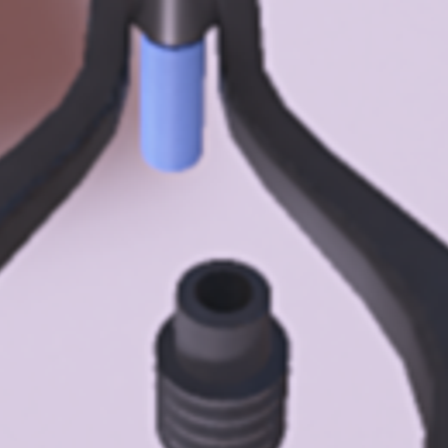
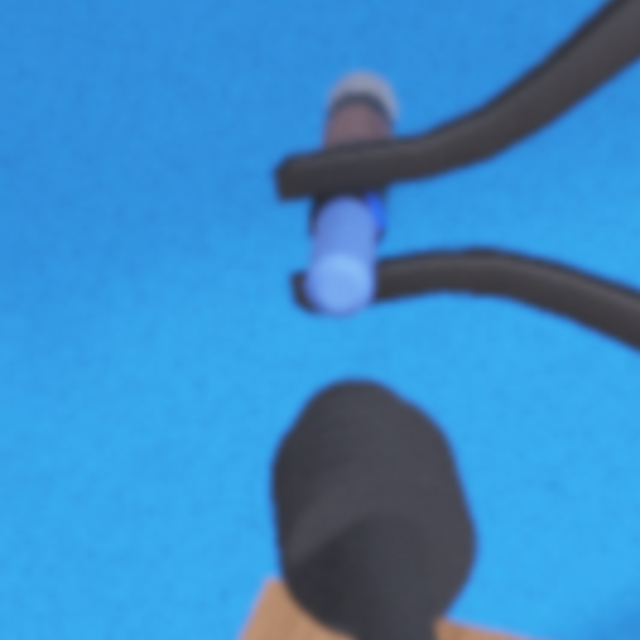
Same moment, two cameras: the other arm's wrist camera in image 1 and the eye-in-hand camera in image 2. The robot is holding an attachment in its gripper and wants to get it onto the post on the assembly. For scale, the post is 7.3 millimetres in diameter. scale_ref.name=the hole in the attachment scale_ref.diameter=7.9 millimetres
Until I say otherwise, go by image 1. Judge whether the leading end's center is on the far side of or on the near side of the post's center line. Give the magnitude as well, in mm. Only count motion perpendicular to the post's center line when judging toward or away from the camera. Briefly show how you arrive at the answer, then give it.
Image 1: leading end at (223, 291), post at (172, 157)
Image 2: leading end at (354, 434), post at (338, 291)
Let g be the gap along the axis, d the offset away from image 1's camera, and s the offset to the right in image 1
s ≈ 6.9 mm
In image 1 it looks 17.3 mm out along the axis: 0.67 g - 0.74 d + 0.02 s = 17.3
In image 2 it looks 3.4 mm across the axis (right is positive): -0.96 d + 0.28 s = 3.4
Solving: g = 23.9 mm, d = -1.5 mm
Answer: near side, 1.5 mm

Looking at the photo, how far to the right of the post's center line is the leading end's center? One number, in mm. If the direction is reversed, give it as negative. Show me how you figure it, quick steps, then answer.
Leading end at (223, 291), post at (172, 157)
Gap along the axis ≈ 23.7 mm
Pushed straight on, it lands at (230, 169)
Its miss has a component of 58.0 px right
Scale that way ≈ 8.38 px/mm
Offset = 58.0 / 8.38 = 6.9 mm
Answer: 6.9

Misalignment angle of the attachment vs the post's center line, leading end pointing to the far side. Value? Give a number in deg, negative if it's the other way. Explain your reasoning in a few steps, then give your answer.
Leading end at (223, 291)
30 mm back along its center line: (220, 439)
If it were straight, that would be at (216, 418)
The difference has a component of 21.5 px to the near side
At about 6.11 px/mm, that's 21.5 / 6.11 = 3.5 mm
Its back end leans asin(3.5 / 30) = 7° that way, so its leading end points to the far side
Answer: 7

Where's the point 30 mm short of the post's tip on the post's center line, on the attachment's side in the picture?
(170, 308)

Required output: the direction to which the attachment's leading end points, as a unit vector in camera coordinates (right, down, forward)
[-0.01, -0.80, -0.59]

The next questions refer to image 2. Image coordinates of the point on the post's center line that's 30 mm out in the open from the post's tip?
(325, 397)

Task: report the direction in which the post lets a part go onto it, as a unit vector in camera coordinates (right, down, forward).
[0.02, -0.53, 0.85]

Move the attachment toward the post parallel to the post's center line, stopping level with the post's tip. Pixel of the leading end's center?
(362, 348)
